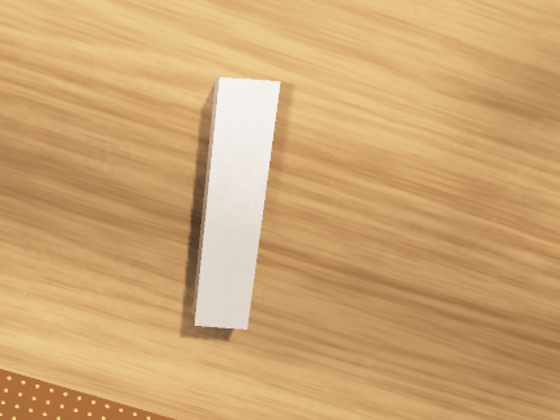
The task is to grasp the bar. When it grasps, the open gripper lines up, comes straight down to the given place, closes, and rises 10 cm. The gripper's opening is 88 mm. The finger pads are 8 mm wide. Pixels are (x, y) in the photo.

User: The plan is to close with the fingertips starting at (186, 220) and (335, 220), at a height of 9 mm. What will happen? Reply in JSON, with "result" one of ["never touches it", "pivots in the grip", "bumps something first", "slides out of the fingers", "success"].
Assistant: {"result": "success"}
